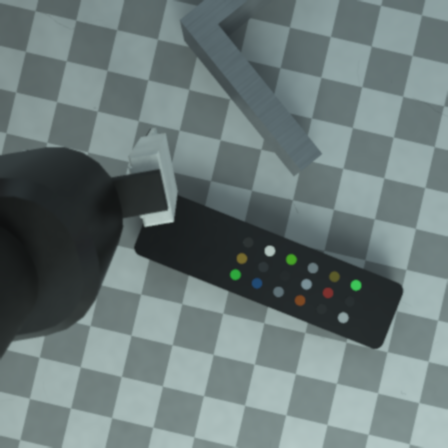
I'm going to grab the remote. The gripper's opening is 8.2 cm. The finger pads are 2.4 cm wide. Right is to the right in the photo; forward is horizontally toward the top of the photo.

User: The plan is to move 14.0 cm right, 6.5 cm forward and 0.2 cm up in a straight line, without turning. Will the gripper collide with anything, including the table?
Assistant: Yes.
